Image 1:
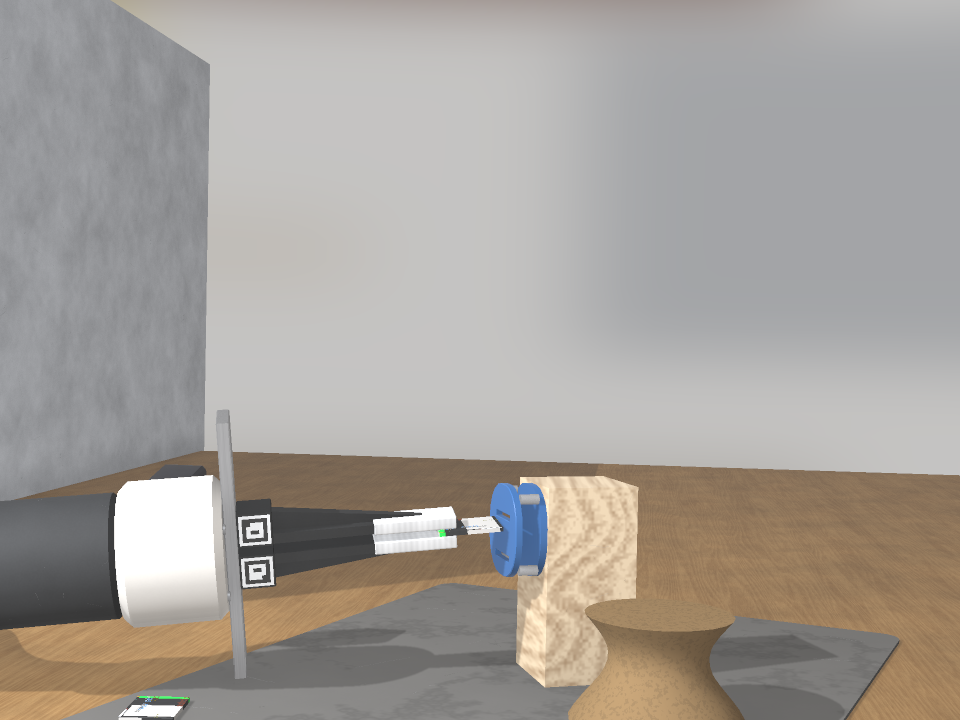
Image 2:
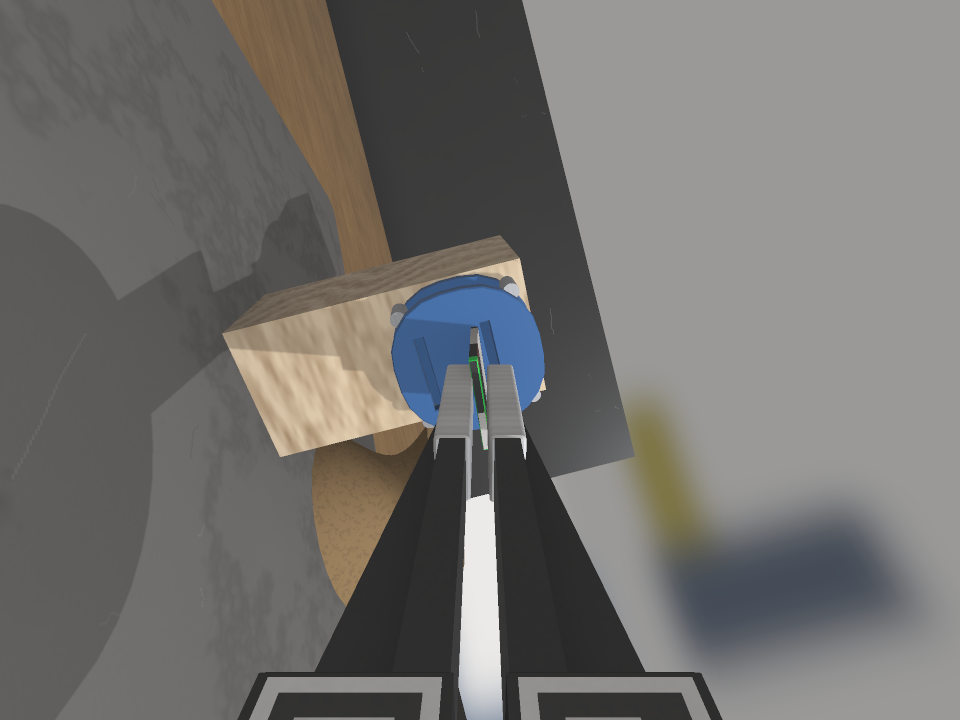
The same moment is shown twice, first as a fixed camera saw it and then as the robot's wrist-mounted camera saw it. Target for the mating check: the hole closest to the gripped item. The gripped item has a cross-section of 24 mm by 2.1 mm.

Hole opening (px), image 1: (502, 515)
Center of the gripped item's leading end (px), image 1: (499, 523)
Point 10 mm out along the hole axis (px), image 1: (483, 515)
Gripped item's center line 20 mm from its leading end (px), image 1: (459, 526)
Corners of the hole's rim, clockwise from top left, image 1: (495, 509), (509, 515), (509, 521), (495, 514)
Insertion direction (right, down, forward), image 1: [0.97, 0.01, 0.26]
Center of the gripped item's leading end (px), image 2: (480, 364)
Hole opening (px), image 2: (492, 359)
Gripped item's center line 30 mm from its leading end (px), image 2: (480, 403)
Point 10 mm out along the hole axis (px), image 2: (497, 372)
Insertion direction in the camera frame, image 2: [-0.10, -0.38, 0.92]
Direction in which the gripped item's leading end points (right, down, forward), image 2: [0.00, -0.31, 0.95]
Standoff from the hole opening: 1.7 mm
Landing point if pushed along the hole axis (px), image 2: (479, 362)
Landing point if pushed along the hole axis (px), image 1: (502, 523)
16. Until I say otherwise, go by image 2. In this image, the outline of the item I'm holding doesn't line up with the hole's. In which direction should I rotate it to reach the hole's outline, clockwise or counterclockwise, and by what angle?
Counterclockwise, 5°.
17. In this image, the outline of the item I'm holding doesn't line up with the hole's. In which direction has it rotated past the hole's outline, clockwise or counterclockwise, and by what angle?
Clockwise, 5°.
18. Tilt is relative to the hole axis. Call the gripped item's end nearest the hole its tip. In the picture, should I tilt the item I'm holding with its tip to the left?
Yes
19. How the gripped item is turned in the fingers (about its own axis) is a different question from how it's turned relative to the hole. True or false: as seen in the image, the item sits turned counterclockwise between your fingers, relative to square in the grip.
True
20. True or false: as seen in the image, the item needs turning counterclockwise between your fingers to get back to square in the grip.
False
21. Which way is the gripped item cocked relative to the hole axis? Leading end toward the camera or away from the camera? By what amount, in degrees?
Away, 6°
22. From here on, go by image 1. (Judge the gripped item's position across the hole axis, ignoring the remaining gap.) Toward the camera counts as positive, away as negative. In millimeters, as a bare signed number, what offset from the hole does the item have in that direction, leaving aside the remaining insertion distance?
-0.7
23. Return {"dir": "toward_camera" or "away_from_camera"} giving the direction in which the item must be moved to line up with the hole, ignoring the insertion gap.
{"dir": "toward_camera"}
